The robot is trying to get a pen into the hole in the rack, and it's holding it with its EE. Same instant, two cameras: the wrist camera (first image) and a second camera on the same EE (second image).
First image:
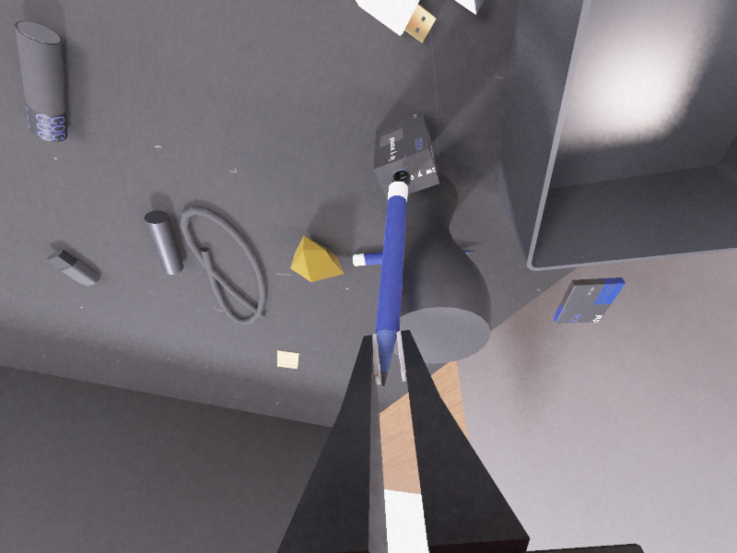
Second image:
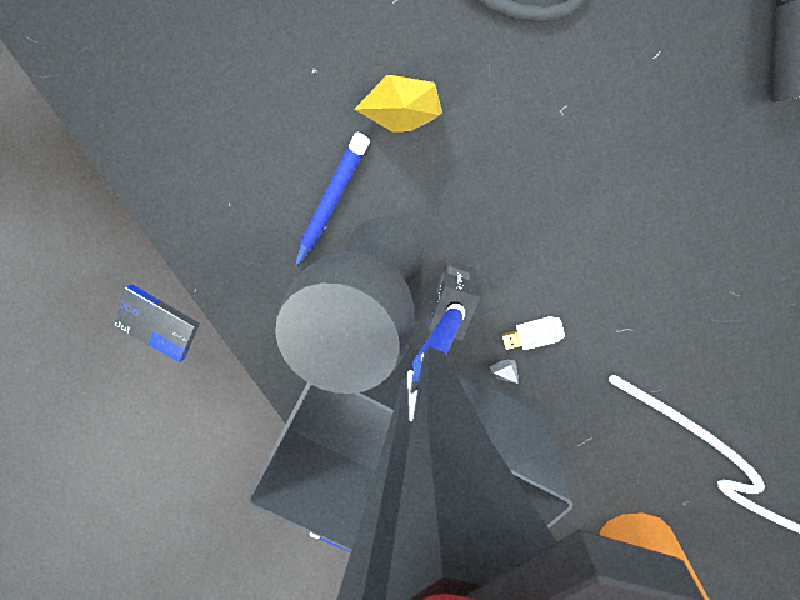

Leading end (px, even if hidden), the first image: (398, 187)
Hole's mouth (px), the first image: (401, 179)
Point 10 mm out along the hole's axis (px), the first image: (402, 189)
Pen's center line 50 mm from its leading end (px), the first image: (392, 263)
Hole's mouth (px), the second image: (454, 309)
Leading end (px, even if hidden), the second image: (456, 312)
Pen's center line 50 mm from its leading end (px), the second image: (442, 338)
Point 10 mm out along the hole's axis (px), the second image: (454, 317)
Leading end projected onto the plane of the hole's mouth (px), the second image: (456, 307)
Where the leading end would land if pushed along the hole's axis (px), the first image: (398, 180)

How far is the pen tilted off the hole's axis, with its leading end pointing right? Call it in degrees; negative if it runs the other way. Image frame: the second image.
8

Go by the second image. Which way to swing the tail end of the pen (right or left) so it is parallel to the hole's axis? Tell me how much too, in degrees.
Right, 8 deg

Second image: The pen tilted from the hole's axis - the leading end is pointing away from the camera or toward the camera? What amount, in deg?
Away, 12 deg

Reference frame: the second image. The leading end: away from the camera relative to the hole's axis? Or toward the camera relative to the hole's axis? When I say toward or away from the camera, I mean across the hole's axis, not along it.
Toward

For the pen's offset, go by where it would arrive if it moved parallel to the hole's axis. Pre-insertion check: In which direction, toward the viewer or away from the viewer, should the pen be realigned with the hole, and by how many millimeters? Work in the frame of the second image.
Away from the viewer, 2 mm

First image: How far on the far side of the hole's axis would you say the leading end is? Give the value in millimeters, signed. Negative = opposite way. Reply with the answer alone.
0

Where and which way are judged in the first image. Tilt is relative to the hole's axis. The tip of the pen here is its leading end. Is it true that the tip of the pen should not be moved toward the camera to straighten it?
Yes

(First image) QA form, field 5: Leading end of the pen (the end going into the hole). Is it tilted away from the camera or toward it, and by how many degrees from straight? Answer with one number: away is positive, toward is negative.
-14°
